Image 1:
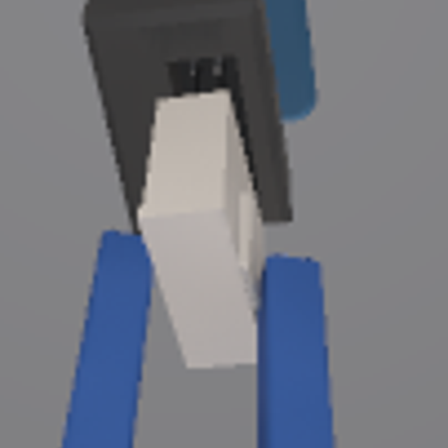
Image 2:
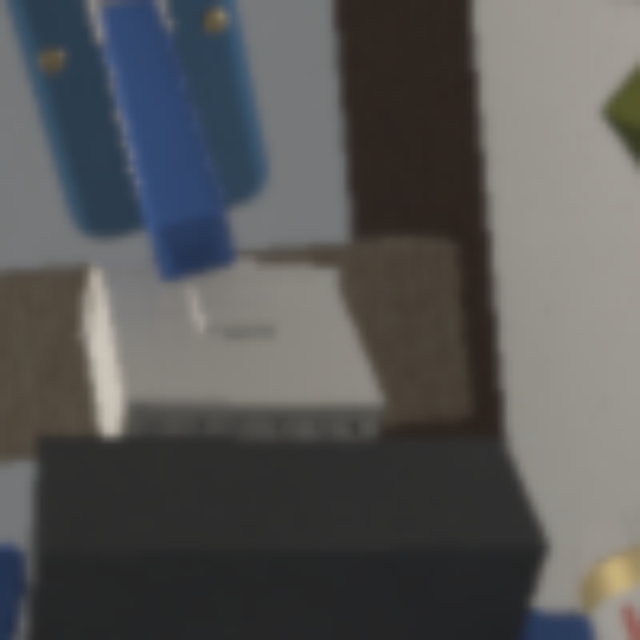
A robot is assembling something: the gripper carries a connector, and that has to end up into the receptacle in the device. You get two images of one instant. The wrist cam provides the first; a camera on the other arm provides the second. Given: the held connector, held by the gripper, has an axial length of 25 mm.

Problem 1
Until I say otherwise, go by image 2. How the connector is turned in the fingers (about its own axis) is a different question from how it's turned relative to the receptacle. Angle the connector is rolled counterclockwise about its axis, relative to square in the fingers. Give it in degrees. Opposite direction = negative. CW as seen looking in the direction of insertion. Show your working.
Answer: Across its leading end, its midline runs from (115, 443) to (374, 444)
Square in the fingers, that would run from (118, 479) to (376, 409)
So it's rolled about 20° counterclockwise
=> 20
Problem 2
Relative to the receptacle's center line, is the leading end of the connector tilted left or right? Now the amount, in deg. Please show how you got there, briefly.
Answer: Leading end at (248, 444)
20 mm back along its center line: (216, 328)
If it were straight, that would be at (226, 326)
The difference has a component of 10.2 px left
At about 8.5 px/mm, that's 10.2 / 8.5 = 1.2 mm
Its back end leans asin(1.2 / 20) = 3° that way, so its leading end points right
=> Right, 3 degrees
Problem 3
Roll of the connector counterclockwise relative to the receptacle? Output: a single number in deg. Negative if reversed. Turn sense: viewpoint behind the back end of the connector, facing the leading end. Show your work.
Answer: Across its leading end, its midline runs from (115, 443) to (374, 444)
Matched to the receptacle, that would run from (115, 449) to (376, 439)
So it's rolled about 3° counterclockwise
=> 3
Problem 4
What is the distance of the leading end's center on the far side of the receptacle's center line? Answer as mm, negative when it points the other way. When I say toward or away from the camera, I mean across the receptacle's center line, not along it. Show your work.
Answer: Image 2: leading end at (248, 444), receptacle at (259, 503)
Image 1: leading end at (212, 164), receptacle at (214, 130)
Let g be the gap along the axis, d the offset away from image 2's camera, and s the offset to the right in image 2
s ≈ 0.0 mm
In image 2 it looks 6.2 mm out along the axis: 0.72 g - 0.7 d = 6.2
In image 1 it looks 0.0 mm across the axis (right is positive): -1.0 d + 0.07 s = 0.0
Solving: g = 8.6 mm, d = 0.0 mm
=> 0.0
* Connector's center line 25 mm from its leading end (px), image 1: (204, 292)
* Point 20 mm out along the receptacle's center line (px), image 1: (209, 214)
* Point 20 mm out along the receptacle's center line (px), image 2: (235, 373)
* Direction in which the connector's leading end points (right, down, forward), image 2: [0.19, 0.49, -0.85]
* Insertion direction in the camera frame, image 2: [0.13, 0.50, -0.86]
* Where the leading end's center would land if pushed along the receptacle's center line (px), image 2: (259, 503)
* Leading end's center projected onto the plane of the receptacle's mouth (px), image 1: (214, 130)
